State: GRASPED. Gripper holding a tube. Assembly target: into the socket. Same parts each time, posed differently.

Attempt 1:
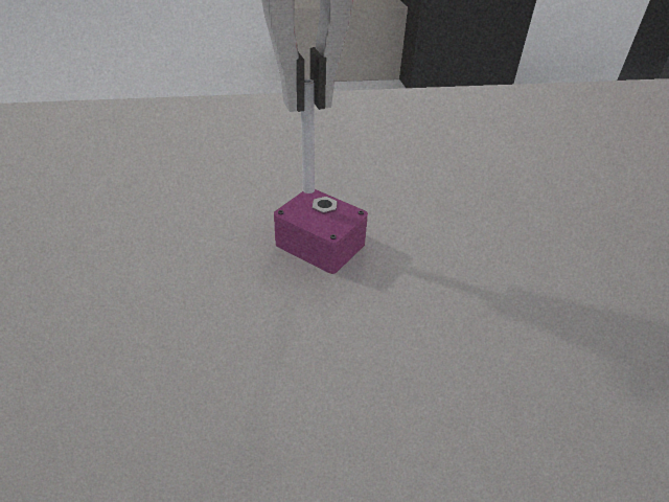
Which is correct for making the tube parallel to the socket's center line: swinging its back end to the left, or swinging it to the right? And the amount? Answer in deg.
right, 1°
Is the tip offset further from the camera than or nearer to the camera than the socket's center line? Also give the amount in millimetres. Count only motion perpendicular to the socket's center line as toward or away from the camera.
nearer, 3.7 mm
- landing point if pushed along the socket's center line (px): [308, 206]

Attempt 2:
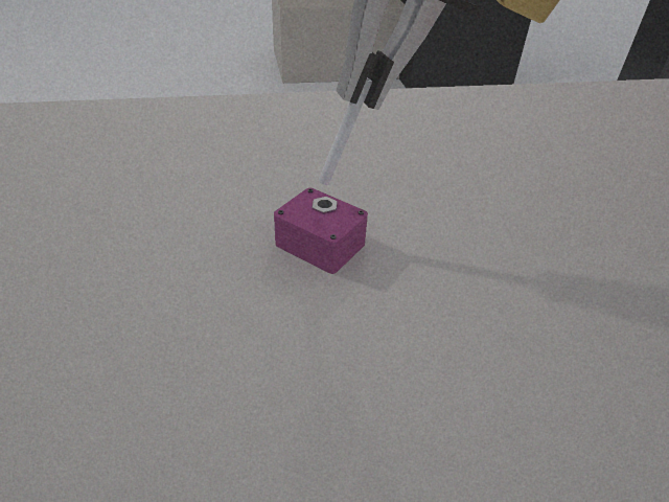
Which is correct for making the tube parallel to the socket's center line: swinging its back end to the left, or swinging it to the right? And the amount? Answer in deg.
left, 19°
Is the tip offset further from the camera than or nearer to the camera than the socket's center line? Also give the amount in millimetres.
further, 4.9 mm
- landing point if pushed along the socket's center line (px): [323, 200]

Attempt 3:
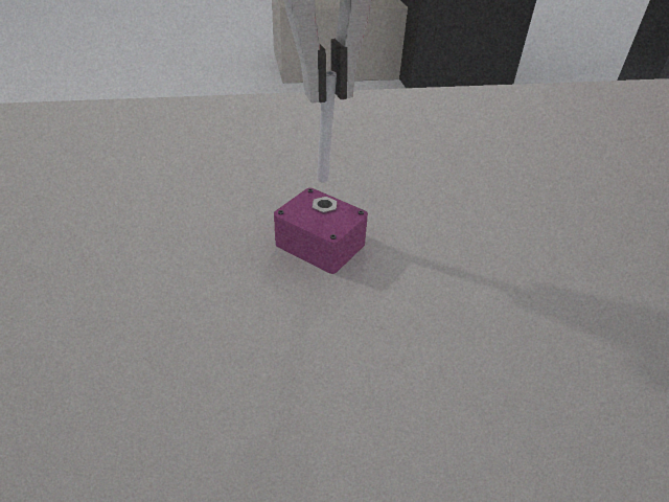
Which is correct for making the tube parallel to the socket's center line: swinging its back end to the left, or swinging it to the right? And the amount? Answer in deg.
left, 2°
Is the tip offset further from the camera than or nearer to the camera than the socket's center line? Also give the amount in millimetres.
further, 6.8 mm
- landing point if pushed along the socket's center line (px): [322, 199]

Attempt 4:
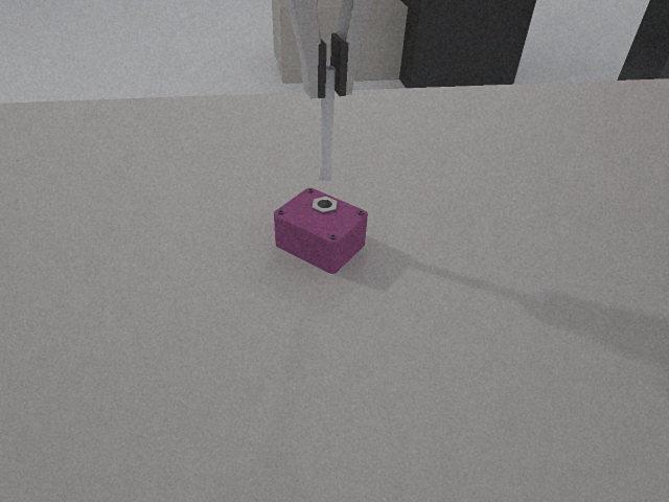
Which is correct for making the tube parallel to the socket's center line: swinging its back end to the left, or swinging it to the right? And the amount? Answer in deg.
0°
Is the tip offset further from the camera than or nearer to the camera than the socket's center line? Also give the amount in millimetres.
0.0 mm
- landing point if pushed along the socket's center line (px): [324, 203]

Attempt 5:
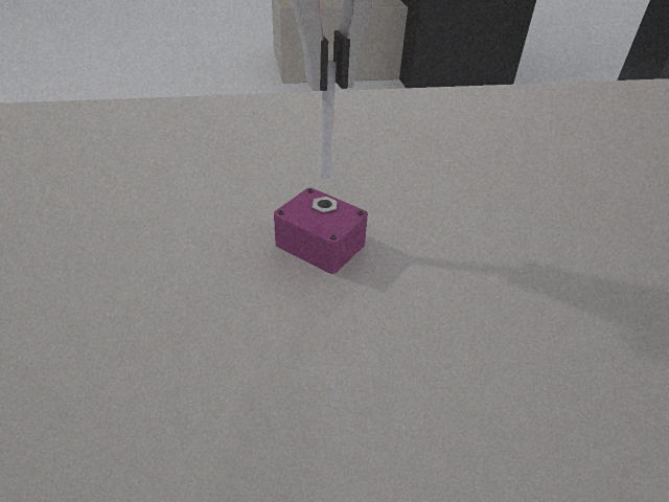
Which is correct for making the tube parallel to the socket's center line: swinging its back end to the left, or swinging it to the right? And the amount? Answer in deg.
left, 1°
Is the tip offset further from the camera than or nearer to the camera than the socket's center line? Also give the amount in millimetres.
further, 3.7 mm
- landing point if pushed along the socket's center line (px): [324, 201]

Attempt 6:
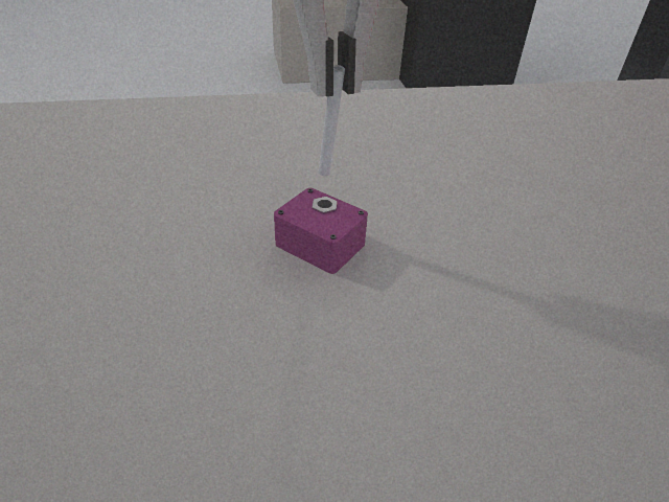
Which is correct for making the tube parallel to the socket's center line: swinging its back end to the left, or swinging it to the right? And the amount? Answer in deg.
left, 5°
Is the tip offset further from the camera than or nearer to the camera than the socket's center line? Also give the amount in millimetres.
further, 4.0 mm
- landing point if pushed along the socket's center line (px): [323, 201]

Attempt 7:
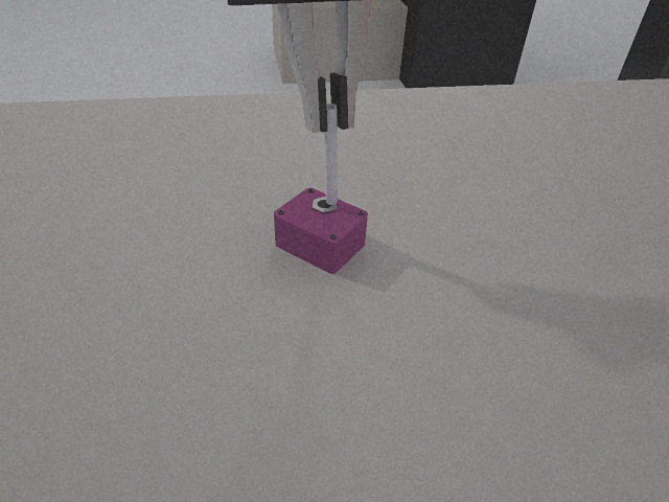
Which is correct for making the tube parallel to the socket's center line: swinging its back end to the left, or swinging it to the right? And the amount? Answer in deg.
right, 2°
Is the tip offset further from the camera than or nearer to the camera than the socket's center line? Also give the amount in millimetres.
further, 2.1 mm
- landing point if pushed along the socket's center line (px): [331, 202]

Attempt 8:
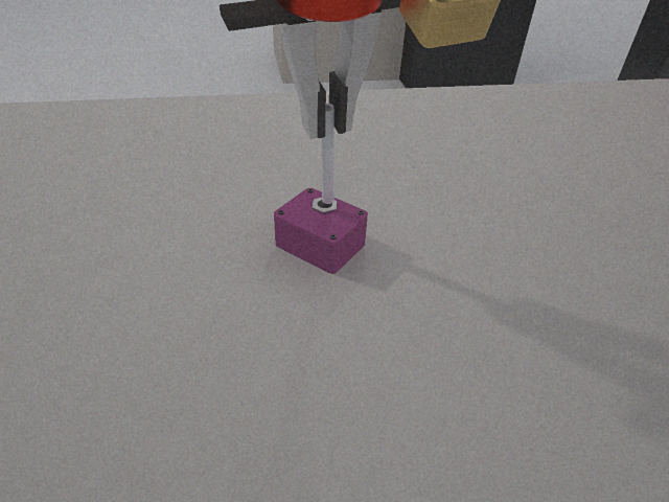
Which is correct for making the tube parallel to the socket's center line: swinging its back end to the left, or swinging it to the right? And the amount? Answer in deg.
right, 2°
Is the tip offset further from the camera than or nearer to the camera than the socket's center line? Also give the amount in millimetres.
nearer, 4.4 mm
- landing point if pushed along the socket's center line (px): [327, 207]
